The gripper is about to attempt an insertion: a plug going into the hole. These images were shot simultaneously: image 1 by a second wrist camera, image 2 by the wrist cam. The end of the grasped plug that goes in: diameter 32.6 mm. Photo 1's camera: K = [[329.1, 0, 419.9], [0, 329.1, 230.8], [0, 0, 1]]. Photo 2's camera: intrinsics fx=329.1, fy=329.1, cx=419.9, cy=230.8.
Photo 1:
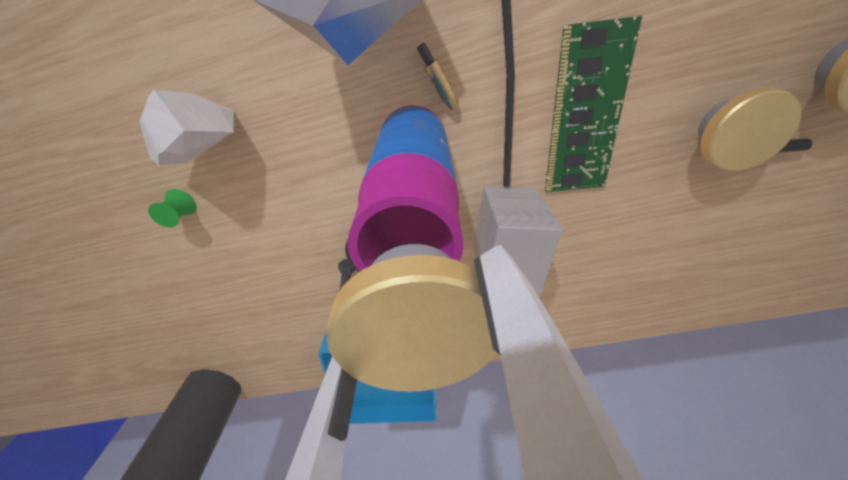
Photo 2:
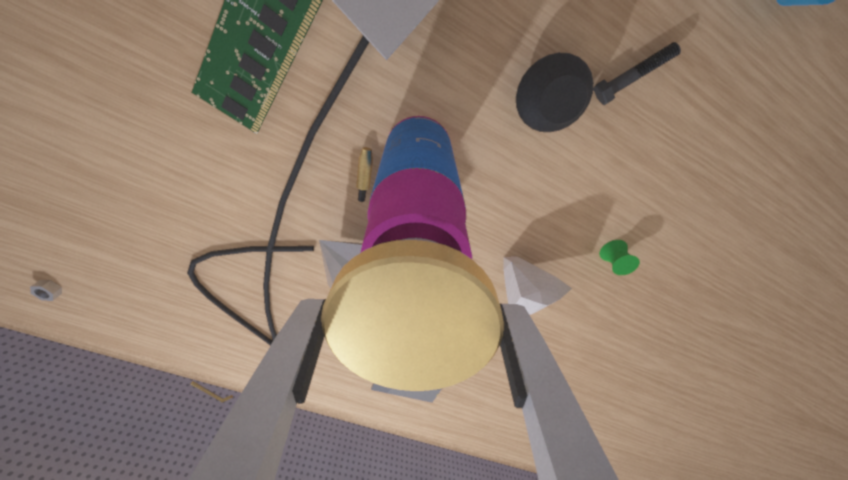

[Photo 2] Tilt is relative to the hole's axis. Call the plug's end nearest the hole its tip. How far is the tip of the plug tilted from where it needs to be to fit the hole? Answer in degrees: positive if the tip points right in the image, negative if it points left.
+2.2°
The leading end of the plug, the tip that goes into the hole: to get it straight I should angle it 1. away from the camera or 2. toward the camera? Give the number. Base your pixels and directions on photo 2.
2
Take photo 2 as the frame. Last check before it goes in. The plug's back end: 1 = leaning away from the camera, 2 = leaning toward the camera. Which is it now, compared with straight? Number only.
2
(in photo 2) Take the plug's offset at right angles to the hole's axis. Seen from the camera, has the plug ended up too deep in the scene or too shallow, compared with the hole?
Too shallow
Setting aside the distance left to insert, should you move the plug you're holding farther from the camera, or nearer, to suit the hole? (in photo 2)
Farther
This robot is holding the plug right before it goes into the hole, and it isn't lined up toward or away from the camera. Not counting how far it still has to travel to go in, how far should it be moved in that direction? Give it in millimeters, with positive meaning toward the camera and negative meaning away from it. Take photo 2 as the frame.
-4 mm
